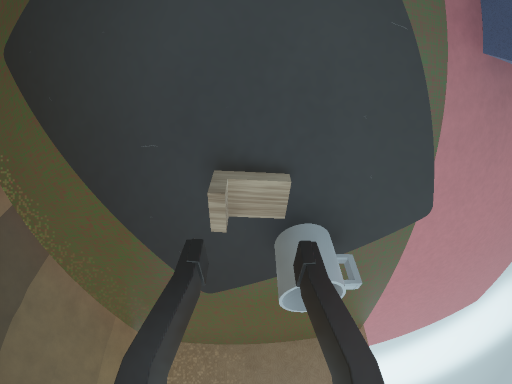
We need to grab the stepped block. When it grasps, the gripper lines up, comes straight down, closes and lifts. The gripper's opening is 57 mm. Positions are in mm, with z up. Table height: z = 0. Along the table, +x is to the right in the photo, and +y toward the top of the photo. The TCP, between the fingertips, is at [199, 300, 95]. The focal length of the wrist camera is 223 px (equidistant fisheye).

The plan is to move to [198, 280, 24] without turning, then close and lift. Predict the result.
A finger hits the stepped block on the way in.

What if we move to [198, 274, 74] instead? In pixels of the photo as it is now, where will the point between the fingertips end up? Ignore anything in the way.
[250, 253]

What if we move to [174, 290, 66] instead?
[219, 232]

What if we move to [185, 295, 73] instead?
[232, 234]

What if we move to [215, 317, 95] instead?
[279, 235]
